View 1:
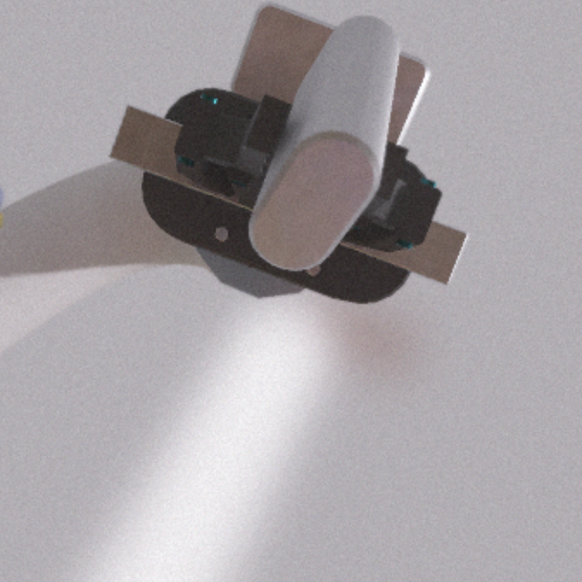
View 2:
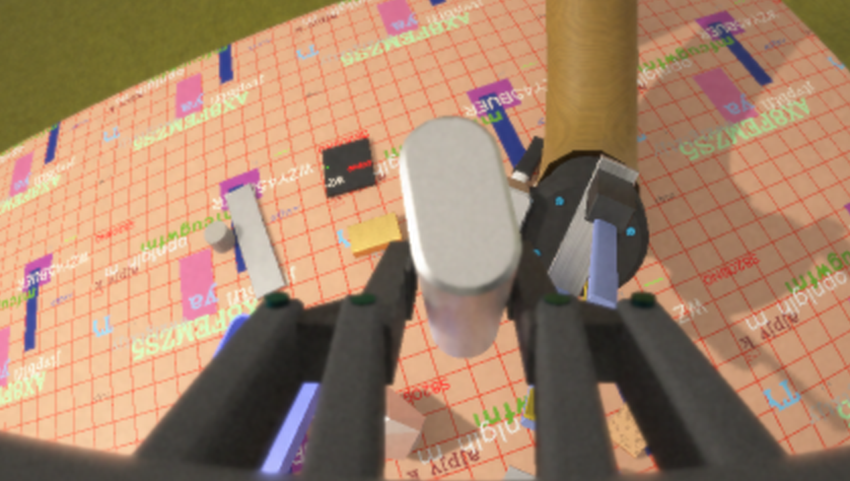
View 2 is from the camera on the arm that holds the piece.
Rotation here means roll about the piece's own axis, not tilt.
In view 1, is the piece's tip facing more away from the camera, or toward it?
toward
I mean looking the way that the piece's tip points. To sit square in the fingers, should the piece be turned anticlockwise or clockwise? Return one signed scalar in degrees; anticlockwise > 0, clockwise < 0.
-10
